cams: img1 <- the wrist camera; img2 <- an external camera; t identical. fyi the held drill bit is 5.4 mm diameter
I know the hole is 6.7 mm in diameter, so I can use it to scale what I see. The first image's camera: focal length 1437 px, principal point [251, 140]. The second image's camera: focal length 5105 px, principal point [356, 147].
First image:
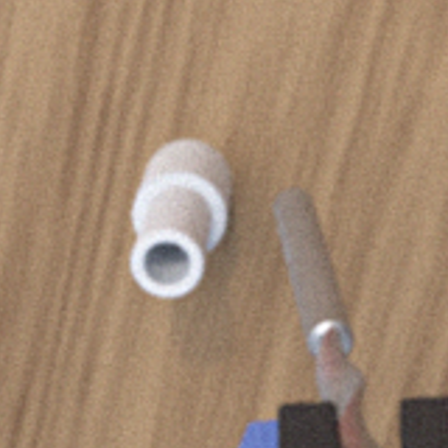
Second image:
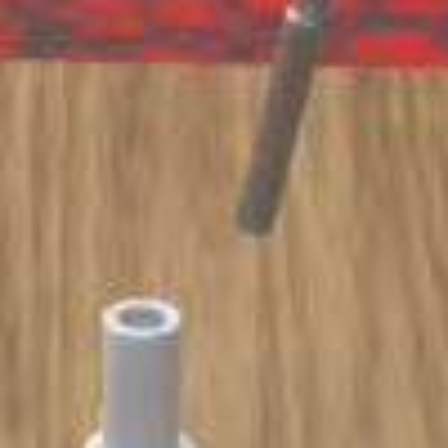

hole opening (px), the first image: [167, 264]
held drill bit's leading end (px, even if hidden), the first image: [293, 203]
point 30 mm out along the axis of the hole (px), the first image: [142, 359]
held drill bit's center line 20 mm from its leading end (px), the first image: [314, 282]
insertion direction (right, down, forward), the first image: [0.04, -0.29, 0.95]
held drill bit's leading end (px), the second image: [252, 225]
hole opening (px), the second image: [143, 316]
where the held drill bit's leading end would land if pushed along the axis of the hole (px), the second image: [251, 264]
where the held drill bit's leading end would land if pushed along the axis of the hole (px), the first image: [293, 189]
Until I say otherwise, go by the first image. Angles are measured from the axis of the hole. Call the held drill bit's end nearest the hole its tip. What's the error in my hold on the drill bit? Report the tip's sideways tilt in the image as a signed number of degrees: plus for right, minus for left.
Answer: -9.5°
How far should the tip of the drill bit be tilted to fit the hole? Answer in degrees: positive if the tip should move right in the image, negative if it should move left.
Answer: +9.5°
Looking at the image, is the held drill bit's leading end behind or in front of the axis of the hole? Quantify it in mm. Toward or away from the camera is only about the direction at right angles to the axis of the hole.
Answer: in front, 13.8 mm
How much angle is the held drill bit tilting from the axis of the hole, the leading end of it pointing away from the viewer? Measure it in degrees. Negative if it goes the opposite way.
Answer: -7.7
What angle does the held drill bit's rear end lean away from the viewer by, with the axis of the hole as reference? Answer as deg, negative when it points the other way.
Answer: +7.7
